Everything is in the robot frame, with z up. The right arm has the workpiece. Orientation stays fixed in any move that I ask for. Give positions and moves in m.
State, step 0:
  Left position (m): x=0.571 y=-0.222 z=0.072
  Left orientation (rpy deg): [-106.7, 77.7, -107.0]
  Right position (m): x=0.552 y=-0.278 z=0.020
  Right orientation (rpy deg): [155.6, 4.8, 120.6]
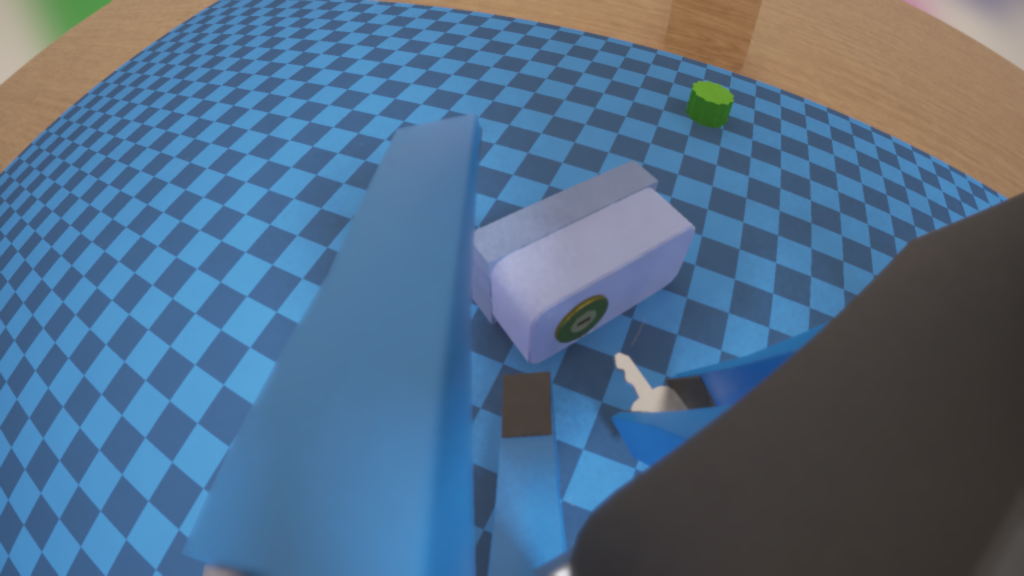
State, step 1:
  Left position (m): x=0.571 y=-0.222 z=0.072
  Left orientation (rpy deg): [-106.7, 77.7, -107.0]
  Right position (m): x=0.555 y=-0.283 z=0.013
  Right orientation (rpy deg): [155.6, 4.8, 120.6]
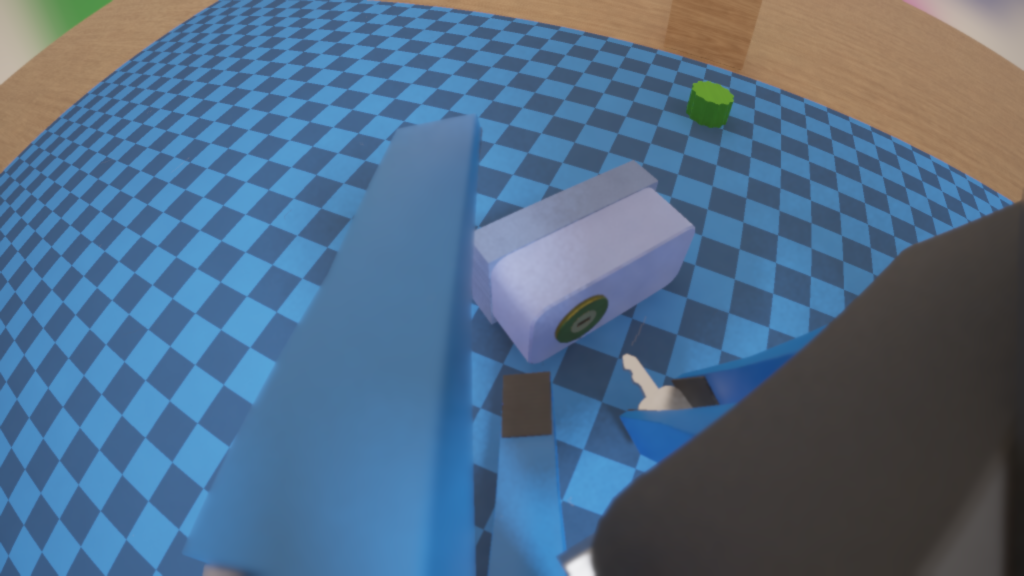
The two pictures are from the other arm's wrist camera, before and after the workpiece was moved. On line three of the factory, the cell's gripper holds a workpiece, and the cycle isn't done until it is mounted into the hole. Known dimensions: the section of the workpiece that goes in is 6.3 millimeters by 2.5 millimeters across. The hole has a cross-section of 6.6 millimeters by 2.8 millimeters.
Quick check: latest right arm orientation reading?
[155.6, 4.8, 120.6]

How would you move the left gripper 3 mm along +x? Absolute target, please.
x=0.574 y=-0.222 z=0.072
